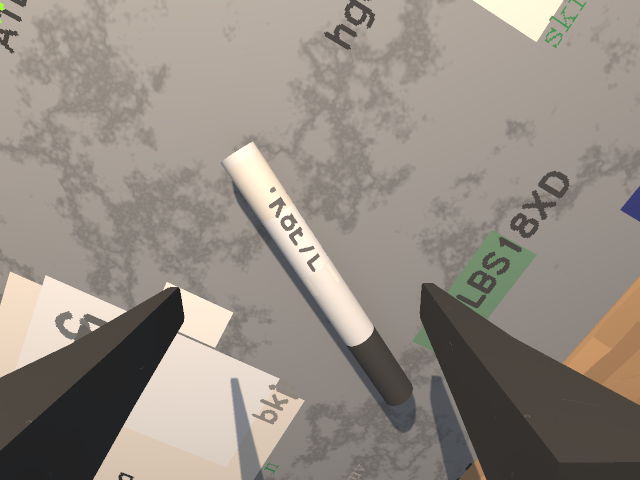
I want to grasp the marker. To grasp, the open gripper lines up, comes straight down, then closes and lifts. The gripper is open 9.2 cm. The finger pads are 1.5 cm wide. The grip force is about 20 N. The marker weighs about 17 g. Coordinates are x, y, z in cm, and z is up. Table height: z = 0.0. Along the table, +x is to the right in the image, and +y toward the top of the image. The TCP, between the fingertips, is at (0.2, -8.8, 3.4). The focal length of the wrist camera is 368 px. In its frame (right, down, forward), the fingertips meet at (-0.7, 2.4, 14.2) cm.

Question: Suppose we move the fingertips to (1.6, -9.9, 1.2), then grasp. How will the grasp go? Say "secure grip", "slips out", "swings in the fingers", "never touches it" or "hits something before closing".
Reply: slips out

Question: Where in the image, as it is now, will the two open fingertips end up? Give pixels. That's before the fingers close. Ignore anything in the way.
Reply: (233, 304) and (437, 300)

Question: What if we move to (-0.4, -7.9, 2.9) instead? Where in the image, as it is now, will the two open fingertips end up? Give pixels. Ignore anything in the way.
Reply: (169, 278) and (402, 274)
